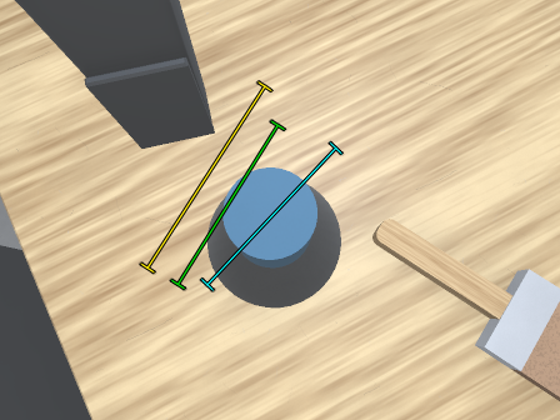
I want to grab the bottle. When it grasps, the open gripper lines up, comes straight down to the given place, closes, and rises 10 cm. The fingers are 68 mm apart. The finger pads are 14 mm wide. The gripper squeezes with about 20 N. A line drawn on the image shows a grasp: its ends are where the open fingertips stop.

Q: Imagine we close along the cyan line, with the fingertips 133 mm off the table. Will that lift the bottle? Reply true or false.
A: true
